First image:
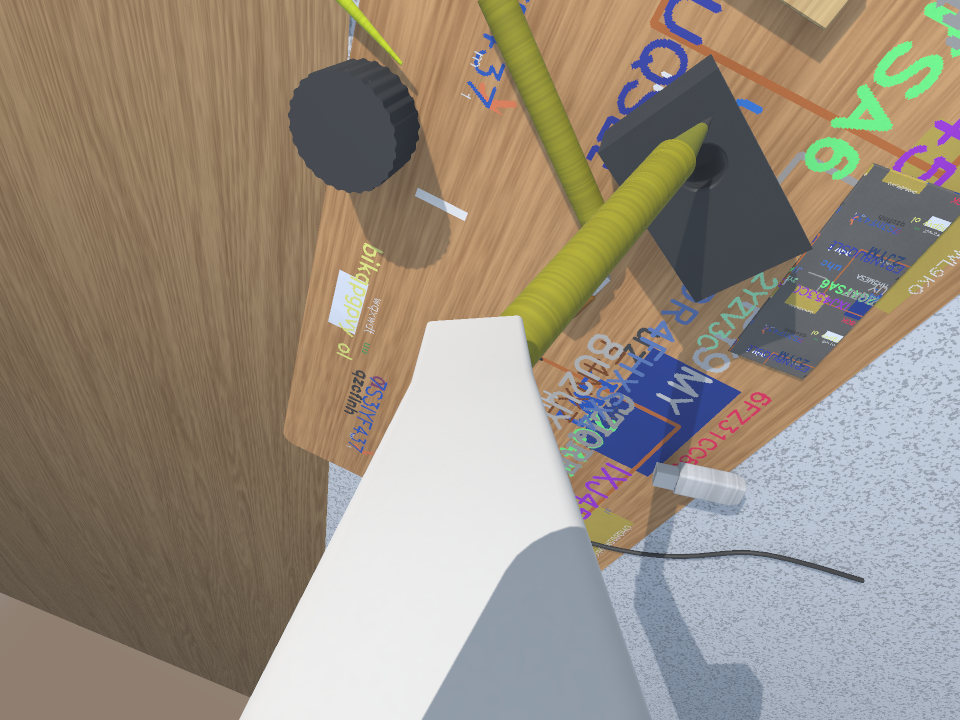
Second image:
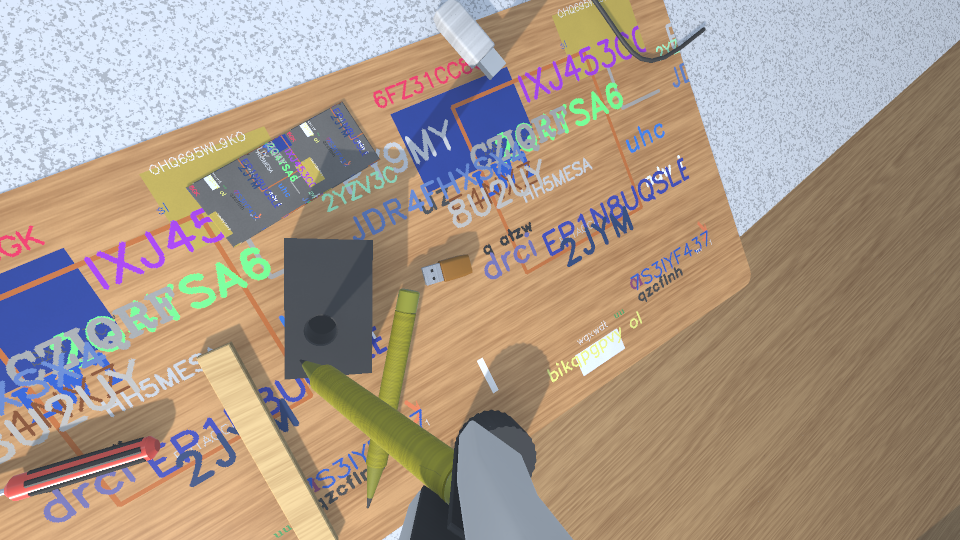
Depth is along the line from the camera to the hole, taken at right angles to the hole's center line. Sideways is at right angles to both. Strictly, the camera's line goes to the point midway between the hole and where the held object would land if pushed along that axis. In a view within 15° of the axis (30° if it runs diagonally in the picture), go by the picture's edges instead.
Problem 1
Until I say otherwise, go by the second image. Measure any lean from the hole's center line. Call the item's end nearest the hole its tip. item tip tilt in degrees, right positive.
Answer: -25
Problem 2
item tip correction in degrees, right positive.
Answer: 25
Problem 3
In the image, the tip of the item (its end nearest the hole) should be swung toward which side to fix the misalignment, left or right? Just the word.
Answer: right
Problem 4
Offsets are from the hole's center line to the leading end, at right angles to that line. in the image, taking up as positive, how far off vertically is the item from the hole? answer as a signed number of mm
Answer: -14.5 mm
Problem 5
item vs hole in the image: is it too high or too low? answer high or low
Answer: low
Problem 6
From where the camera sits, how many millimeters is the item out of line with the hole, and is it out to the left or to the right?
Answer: 10.3 mm, to the left
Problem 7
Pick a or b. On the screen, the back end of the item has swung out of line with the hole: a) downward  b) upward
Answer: a
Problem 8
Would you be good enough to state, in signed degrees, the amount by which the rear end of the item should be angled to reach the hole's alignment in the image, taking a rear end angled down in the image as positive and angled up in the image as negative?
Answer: -4°
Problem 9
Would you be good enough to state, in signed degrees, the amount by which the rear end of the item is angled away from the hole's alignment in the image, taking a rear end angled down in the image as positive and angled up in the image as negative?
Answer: +4°
